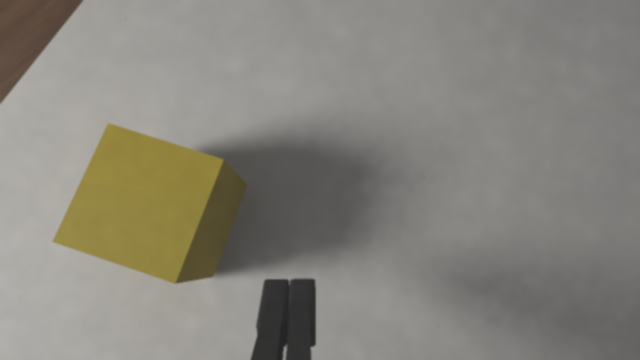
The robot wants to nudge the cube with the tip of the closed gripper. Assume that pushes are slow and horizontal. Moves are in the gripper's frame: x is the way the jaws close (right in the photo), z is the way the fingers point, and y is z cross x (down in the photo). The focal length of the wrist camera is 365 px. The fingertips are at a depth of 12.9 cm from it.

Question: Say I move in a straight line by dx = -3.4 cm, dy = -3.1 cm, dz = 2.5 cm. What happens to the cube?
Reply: It slides, and turns counterclockwise by about 20° (seen from above).

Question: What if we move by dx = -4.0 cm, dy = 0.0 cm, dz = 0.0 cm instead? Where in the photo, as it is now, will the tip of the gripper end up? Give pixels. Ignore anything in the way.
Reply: (176, 291)
